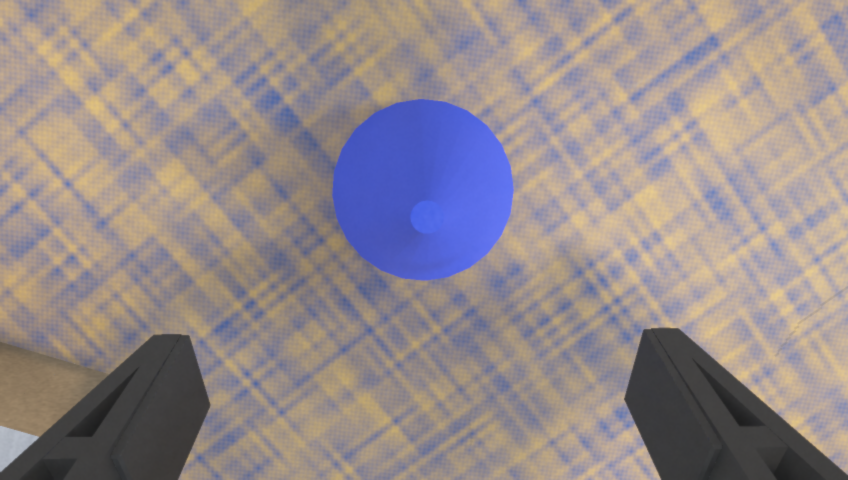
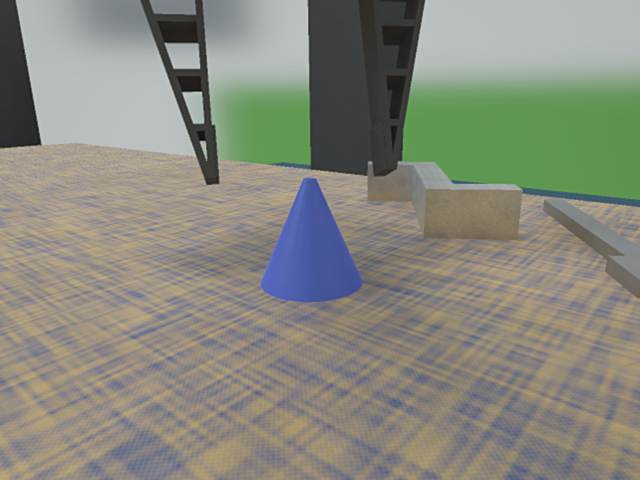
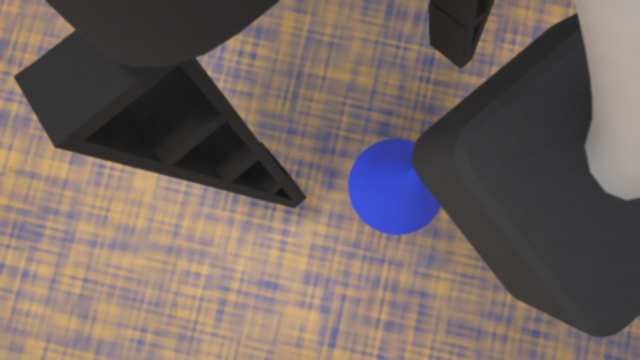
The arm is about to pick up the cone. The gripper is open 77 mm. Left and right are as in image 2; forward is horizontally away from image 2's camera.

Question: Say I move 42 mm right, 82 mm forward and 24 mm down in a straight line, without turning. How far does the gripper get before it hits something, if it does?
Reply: About 59 mm
